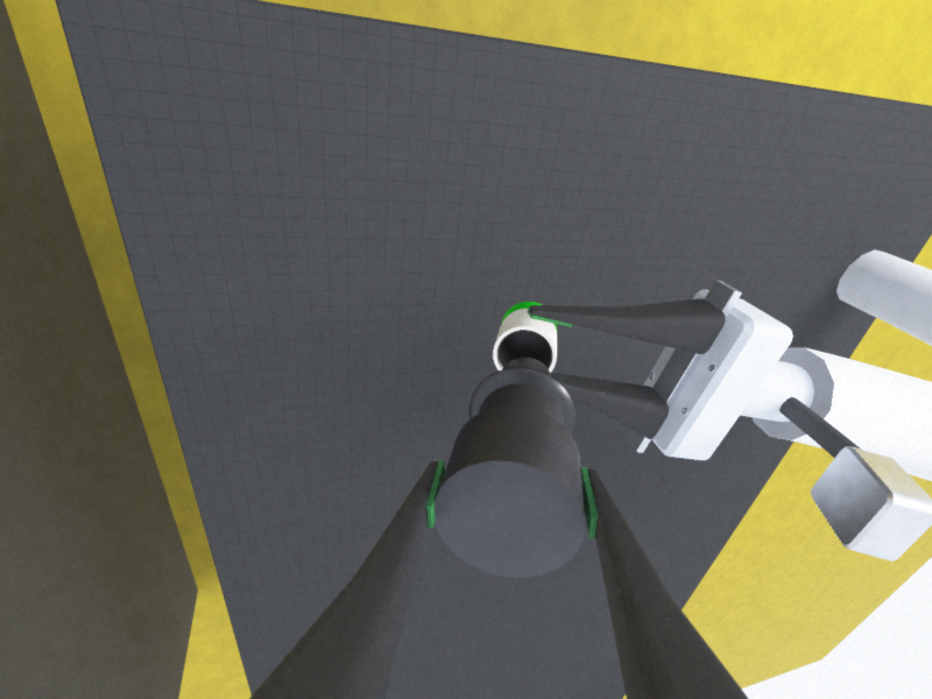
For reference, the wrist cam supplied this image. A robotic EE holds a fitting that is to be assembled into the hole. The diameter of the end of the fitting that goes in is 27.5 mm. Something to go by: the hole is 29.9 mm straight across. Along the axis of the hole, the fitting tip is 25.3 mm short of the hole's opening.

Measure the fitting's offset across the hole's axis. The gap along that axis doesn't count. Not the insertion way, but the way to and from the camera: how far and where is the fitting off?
2.1 mm too far from the camera

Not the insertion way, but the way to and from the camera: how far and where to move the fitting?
2.1 mm closer to the camera
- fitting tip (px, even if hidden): (525, 380)
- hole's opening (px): (524, 355)
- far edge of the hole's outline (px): (521, 378)
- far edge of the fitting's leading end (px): (522, 401)
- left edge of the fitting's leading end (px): (500, 376)
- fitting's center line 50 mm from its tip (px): (518, 435)
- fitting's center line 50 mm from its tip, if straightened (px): (518, 435)
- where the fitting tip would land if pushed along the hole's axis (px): (528, 359)
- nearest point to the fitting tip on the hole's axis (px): (521, 376)
